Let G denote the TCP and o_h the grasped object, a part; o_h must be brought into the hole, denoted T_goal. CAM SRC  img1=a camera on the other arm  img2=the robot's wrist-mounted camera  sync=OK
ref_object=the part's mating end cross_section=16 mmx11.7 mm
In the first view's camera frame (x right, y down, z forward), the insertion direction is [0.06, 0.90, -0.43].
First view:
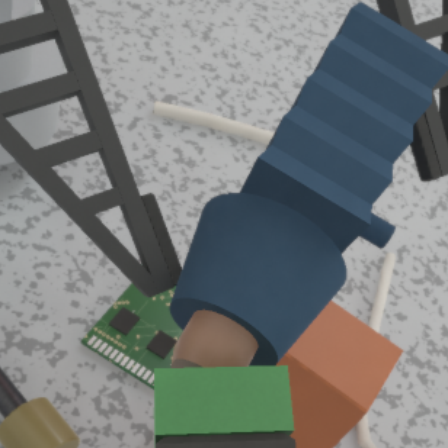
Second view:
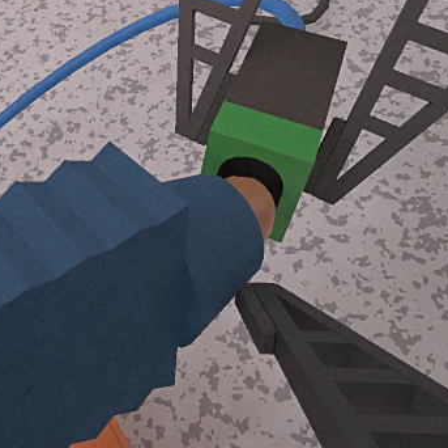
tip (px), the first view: (198, 377)
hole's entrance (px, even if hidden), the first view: (214, 391)
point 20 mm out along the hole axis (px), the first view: (208, 277)
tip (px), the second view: (254, 207)
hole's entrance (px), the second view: (247, 189)
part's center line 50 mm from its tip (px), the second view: (25, 335)
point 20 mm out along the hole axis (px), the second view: (217, 268)
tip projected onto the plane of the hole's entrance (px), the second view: (258, 197)
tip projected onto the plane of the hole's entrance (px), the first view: (199, 394)

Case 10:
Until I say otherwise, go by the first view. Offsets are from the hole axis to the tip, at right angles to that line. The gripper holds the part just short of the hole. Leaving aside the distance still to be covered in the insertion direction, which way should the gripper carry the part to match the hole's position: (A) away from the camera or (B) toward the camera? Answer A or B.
B

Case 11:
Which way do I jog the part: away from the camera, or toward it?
toward

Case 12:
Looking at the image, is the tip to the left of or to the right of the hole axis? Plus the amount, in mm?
left, 2.5 mm

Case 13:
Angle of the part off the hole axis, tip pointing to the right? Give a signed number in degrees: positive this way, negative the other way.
-30.9

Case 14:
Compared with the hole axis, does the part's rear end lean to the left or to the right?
right

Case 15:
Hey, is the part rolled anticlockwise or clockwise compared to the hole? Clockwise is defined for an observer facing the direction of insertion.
anticlockwise

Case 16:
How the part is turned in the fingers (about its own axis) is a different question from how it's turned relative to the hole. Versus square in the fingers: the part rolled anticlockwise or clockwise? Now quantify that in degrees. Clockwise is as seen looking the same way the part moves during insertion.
anticlockwise, 5.8°
